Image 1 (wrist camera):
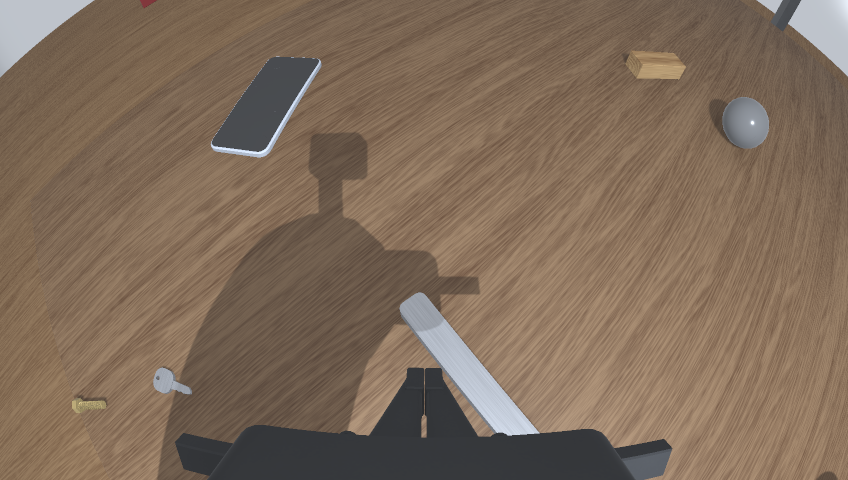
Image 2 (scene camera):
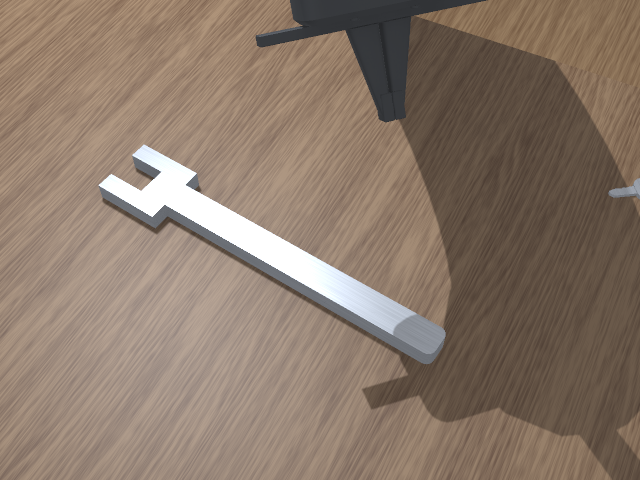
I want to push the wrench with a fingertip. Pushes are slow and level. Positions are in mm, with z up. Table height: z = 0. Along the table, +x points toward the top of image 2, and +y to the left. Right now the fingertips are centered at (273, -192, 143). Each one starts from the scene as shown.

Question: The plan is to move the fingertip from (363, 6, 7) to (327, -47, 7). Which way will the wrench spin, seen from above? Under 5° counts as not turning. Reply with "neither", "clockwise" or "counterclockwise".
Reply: neither

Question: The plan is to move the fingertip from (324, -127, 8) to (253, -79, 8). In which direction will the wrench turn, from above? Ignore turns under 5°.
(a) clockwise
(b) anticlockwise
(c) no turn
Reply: b

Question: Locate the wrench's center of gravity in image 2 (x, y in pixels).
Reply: (254, 244)

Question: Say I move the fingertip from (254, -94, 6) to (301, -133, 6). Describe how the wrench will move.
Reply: It slides, and turns counterclockwise by about 20° (seen from above).

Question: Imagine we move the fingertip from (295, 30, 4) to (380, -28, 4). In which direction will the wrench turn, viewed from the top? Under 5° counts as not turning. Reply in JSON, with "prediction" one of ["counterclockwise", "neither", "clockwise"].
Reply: {"prediction": "clockwise"}

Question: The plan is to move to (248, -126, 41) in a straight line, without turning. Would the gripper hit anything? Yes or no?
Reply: No

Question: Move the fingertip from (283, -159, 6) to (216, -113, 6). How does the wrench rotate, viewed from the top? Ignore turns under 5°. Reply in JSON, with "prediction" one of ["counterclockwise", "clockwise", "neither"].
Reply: {"prediction": "clockwise"}

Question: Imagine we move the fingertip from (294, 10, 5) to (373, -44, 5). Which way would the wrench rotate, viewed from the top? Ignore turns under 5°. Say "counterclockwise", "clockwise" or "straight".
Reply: clockwise

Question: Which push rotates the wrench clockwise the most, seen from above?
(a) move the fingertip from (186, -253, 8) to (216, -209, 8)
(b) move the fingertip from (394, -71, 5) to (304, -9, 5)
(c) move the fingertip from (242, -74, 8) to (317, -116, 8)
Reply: (c)
